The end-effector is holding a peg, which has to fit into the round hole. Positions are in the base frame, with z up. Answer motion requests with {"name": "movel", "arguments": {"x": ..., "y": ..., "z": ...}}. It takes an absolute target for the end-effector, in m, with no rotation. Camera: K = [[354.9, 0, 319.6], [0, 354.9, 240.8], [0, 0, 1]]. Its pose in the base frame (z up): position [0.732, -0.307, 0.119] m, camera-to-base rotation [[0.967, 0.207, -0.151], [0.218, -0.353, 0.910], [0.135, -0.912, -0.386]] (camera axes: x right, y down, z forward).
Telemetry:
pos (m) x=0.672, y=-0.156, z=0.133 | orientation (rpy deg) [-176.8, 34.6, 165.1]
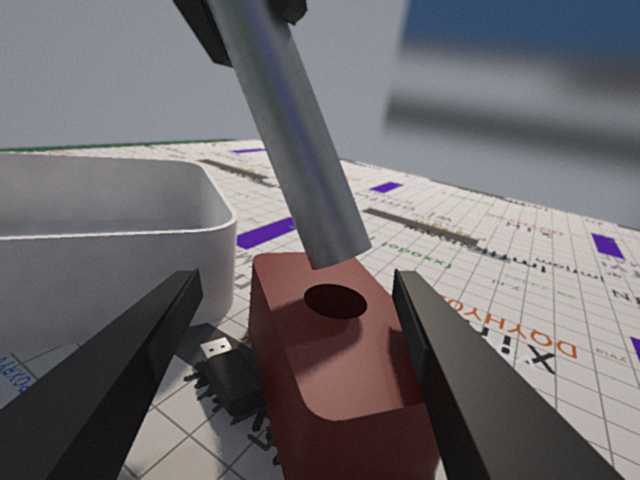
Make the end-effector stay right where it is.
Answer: {"name": "movel", "arguments": {"x": 0.672, "y": -0.156, "z": 0.133}}
